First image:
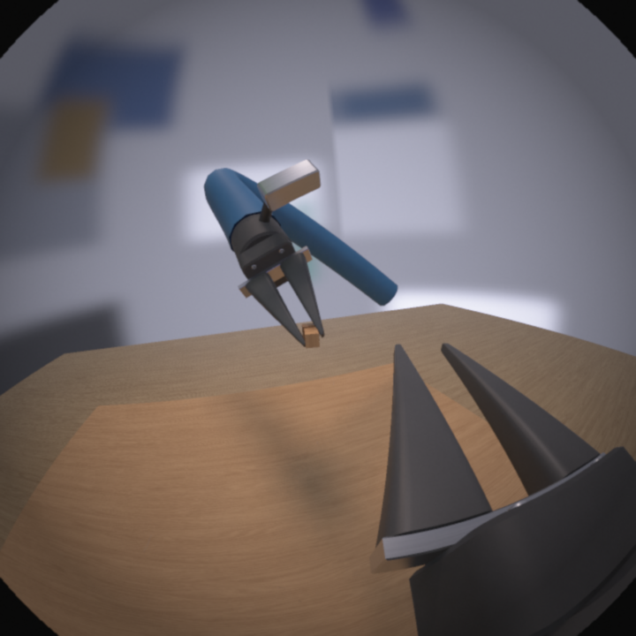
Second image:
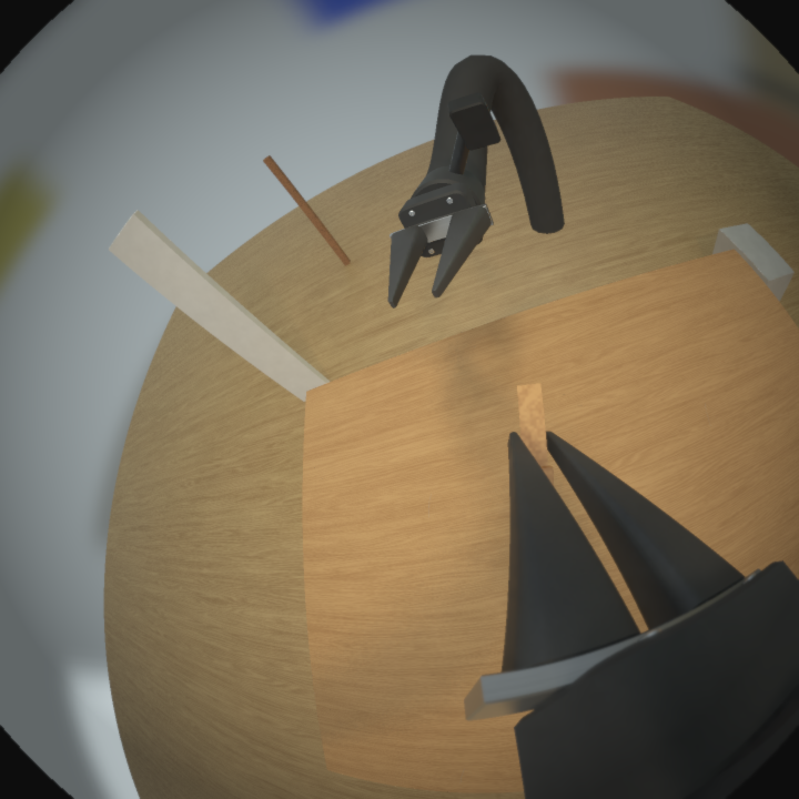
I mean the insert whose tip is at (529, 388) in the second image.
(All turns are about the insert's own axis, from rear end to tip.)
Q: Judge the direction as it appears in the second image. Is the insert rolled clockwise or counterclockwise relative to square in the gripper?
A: Counterclockwise
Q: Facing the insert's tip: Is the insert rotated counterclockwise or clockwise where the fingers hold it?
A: Clockwise
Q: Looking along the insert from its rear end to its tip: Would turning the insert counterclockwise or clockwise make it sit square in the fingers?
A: Clockwise
